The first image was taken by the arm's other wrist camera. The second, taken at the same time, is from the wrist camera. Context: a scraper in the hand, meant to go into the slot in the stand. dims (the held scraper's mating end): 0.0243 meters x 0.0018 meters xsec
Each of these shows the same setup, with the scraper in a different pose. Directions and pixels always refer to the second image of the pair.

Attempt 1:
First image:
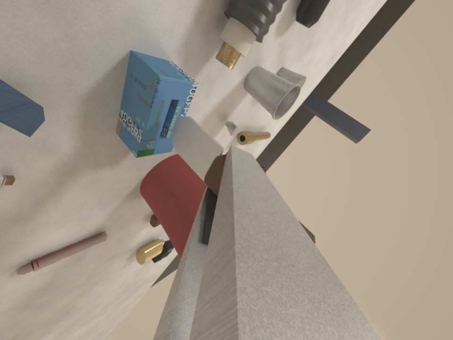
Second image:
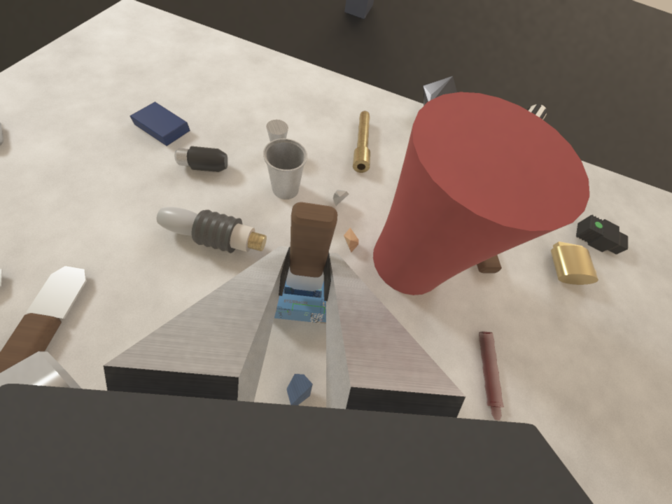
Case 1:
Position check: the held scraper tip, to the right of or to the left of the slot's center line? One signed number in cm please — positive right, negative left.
0.00

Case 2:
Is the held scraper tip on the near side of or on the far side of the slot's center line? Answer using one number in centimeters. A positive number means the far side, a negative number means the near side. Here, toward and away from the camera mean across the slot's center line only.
0.00

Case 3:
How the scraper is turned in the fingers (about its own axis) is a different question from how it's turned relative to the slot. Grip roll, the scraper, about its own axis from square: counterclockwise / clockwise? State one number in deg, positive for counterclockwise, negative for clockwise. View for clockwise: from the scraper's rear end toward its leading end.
0

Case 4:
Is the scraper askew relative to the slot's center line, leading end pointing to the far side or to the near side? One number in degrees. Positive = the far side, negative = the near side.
0
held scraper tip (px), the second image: [303, 289]
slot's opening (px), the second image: [303, 292]
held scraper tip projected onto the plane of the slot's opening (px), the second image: [303, 292]
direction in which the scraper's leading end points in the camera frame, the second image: [-0.15, 0.46, 0.88]

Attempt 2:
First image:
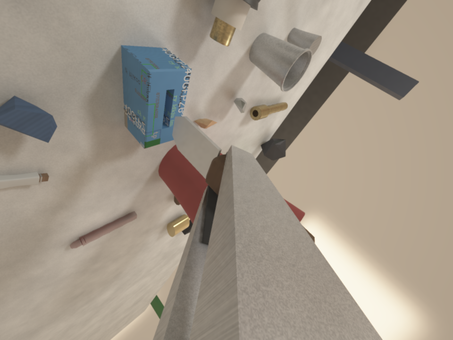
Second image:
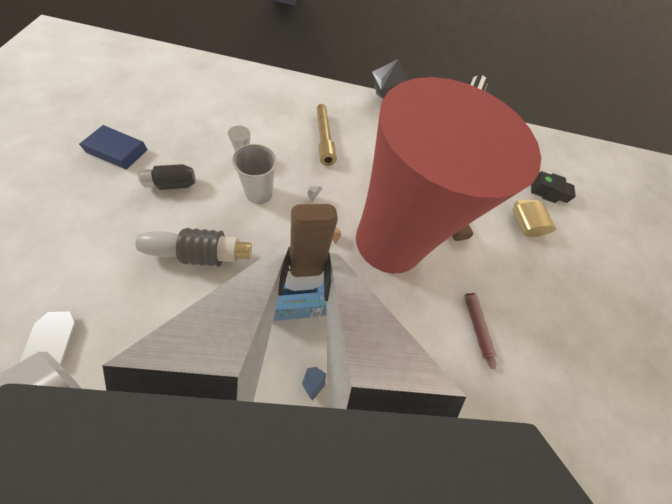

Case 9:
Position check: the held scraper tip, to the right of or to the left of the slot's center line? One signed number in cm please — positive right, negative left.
0.26

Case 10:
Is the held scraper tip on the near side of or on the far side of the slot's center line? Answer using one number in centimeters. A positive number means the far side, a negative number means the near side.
-0.35

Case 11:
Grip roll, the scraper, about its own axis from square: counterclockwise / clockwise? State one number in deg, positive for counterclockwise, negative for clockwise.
12

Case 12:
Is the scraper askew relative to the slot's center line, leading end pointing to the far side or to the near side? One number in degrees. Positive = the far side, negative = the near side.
0
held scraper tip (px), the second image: [303, 289]
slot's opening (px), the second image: [299, 290]
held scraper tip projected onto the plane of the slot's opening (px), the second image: [302, 295]
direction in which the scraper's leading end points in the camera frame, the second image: [-0.15, 0.46, 0.88]

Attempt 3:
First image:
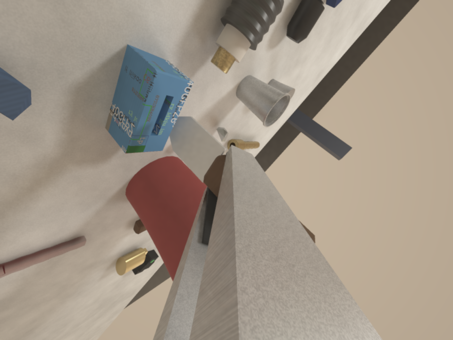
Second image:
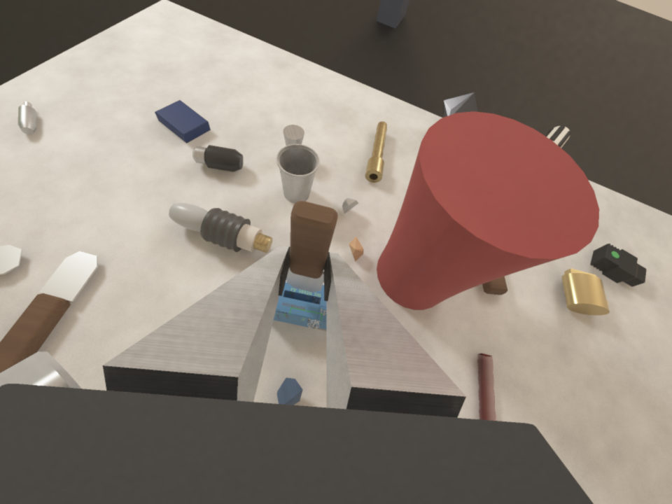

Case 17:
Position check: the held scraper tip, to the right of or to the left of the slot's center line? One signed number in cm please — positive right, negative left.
0.01

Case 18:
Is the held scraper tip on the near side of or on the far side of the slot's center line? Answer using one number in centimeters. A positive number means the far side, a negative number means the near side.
0.26

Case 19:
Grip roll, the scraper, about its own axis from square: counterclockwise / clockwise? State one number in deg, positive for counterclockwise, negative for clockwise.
-7

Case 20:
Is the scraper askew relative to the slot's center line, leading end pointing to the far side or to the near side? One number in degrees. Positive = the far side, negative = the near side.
0
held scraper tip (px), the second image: [303, 289]
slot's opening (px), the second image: [302, 297]
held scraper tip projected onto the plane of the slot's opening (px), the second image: [302, 293]
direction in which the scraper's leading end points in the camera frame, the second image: [-0.15, 0.46, 0.88]

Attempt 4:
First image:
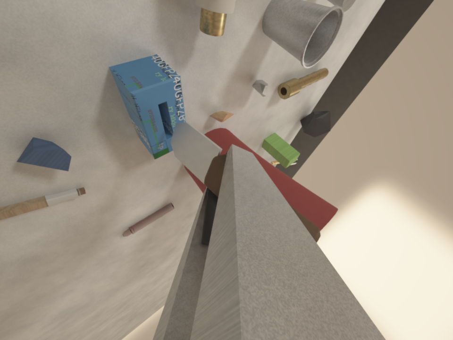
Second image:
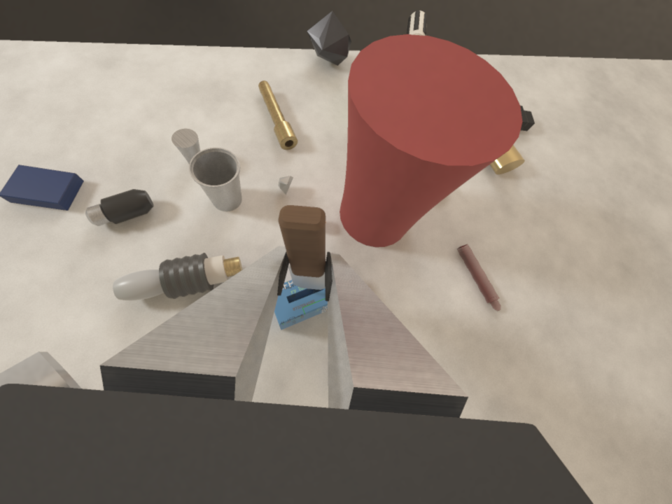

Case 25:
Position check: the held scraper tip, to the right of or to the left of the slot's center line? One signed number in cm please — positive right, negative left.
0.38

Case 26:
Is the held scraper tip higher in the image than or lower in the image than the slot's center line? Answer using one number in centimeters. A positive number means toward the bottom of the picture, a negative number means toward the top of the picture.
-0.19

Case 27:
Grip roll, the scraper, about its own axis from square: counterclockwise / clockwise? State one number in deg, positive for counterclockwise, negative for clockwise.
0

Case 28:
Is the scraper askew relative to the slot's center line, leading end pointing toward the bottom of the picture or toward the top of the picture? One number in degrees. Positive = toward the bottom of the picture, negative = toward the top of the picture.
3
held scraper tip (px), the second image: [311, 288]
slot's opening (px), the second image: [305, 293]
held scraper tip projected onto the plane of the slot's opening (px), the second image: [310, 290]
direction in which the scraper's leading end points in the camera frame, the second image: [-0.04, 0.44, 0.90]
